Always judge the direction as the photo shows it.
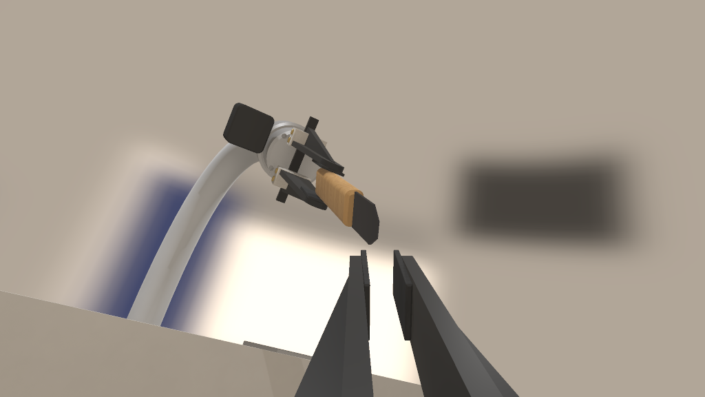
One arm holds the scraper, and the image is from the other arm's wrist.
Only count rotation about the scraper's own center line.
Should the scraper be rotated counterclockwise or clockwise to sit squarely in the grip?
Clockwise

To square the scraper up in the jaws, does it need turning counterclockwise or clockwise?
Clockwise
